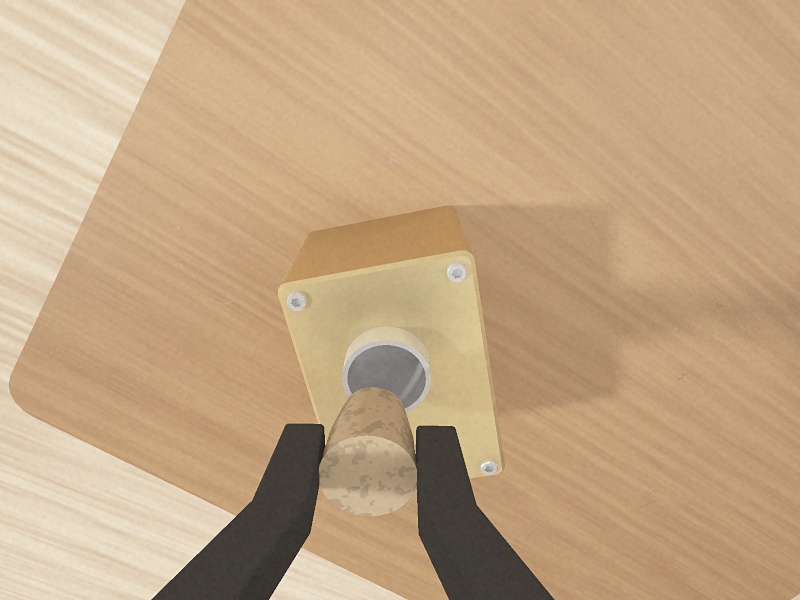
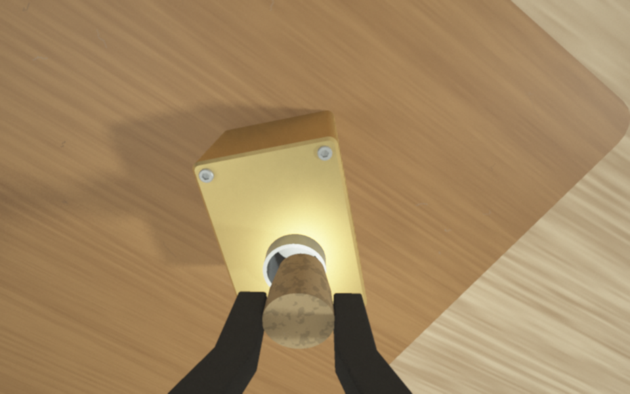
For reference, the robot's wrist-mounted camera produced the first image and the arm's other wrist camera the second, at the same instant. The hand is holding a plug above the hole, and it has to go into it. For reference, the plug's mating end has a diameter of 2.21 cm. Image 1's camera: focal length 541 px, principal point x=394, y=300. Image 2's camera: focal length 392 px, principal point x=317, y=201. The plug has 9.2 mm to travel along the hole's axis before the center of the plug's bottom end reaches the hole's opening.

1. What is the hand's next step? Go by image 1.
Swing the plug's rear end 2° farther from the camera, pivoting on its leading end. Shift the plug 3.1 mm right and 6.0 mm closer to the camera. Then guide it straight in.

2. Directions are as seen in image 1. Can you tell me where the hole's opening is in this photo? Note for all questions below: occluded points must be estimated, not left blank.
x=386, y=379

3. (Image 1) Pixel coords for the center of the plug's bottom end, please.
x=373, y=414

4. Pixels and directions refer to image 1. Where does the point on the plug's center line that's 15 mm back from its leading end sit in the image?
x=370, y=448

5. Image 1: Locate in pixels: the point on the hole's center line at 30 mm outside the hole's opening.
x=383, y=446

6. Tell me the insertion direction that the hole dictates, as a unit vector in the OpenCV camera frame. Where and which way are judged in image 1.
[0.01, -0.41, 0.91]

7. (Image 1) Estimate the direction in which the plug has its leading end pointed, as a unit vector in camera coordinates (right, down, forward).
[0.02, -0.37, 0.93]

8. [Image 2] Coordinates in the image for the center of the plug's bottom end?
x=301, y=272

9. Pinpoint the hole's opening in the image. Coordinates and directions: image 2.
x=294, y=271

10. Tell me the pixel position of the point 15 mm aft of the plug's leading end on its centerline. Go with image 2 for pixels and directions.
x=300, y=299

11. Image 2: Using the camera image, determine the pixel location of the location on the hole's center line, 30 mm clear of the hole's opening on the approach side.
x=288, y=322

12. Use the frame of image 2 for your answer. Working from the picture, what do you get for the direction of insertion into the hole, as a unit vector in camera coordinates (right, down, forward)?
[0.01, -0.41, 0.91]

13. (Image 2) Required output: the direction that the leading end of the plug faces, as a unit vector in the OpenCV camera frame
[0.00, -0.45, 0.90]

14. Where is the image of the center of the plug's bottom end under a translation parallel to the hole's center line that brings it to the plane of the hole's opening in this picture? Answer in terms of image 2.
x=302, y=259

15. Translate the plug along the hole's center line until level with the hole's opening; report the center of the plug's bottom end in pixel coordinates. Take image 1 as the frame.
x=375, y=396

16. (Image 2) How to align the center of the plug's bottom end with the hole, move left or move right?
Left

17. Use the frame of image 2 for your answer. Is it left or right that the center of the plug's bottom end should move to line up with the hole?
Left
